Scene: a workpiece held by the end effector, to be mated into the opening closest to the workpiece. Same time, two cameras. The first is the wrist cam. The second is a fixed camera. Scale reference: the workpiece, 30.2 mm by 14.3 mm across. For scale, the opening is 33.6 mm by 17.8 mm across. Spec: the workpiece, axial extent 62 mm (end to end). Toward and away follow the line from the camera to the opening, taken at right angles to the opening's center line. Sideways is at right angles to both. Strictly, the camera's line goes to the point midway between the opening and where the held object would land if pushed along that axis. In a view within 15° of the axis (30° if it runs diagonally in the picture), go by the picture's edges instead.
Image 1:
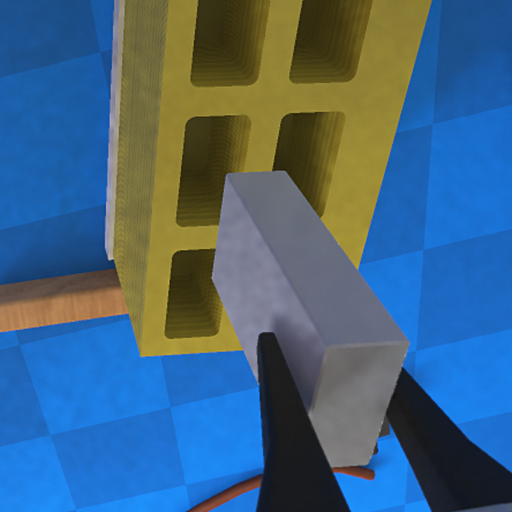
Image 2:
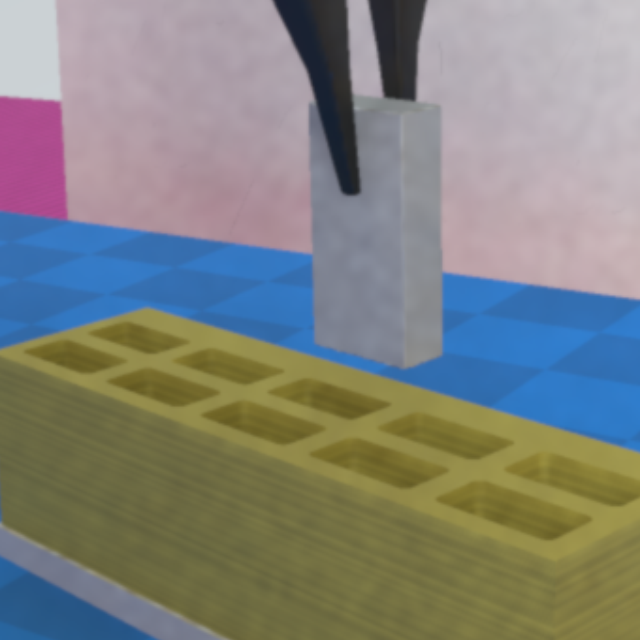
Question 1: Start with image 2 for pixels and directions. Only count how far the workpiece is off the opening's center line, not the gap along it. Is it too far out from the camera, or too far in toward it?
Too far out from the camera, 1.0 mm.
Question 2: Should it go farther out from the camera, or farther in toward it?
Farther in toward the camera, 1.0 mm.
